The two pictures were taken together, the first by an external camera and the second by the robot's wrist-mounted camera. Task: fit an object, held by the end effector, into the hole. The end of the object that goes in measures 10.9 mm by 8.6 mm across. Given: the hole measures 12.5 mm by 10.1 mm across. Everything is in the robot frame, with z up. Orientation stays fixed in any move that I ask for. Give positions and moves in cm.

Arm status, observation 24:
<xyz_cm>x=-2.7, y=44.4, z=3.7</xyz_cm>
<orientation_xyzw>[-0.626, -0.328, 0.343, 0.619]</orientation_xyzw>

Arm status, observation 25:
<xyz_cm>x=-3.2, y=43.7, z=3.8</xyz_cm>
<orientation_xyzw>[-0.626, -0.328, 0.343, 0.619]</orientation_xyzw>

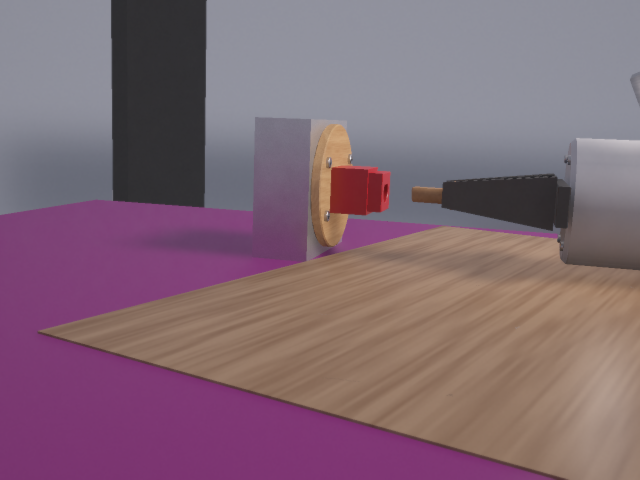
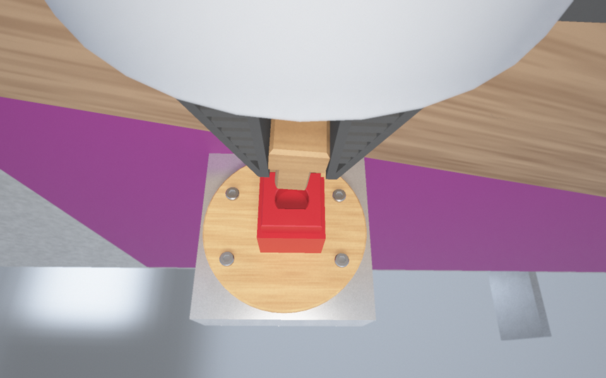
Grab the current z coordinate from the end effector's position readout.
3.8
